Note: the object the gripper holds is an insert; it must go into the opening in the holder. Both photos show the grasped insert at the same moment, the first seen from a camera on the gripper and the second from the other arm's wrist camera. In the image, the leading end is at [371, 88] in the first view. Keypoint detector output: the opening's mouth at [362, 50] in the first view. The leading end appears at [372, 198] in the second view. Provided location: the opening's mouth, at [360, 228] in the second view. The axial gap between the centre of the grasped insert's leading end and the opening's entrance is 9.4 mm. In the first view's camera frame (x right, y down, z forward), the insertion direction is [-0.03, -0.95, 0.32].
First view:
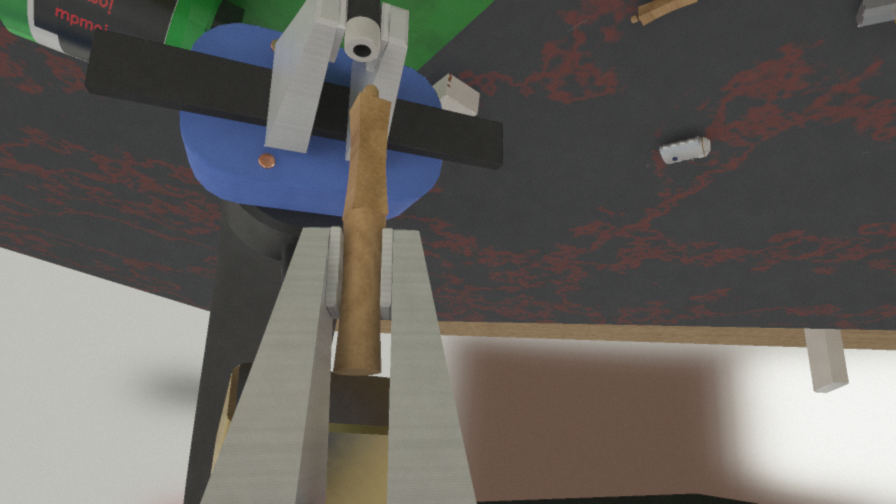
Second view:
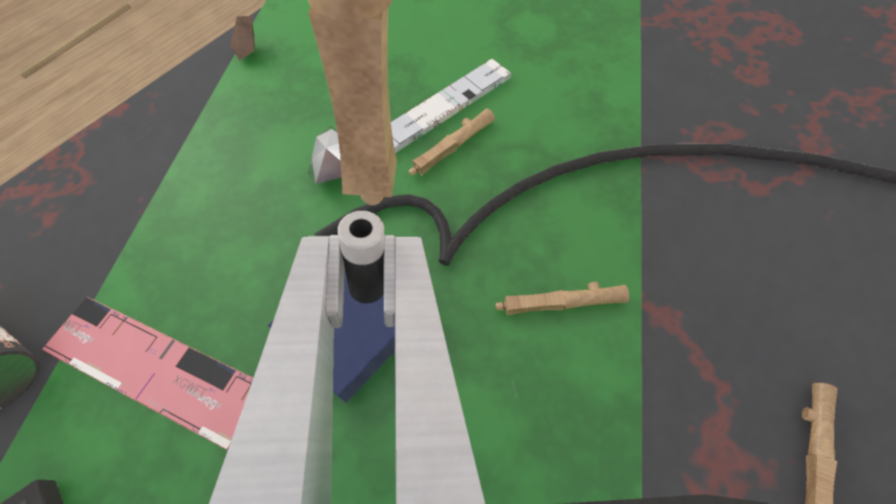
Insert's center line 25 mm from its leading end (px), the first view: [366, 185]
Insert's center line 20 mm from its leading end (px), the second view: [361, 95]
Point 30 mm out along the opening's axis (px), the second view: [346, 93]
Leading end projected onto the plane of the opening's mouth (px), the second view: [374, 230]
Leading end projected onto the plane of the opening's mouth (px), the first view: [372, 55]
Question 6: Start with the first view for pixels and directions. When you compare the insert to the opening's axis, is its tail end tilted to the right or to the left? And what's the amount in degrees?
1 degree left
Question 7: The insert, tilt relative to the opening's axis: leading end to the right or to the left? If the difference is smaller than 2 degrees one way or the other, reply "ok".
ok
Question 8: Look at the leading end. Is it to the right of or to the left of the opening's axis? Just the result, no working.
Right
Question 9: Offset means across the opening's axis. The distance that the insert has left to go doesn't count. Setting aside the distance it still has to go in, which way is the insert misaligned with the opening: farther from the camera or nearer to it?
Farther
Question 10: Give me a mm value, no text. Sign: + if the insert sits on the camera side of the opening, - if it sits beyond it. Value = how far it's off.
-1.0
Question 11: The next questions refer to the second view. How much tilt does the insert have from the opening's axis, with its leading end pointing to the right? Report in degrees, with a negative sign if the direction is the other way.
2
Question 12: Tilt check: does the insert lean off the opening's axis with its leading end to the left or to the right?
Right
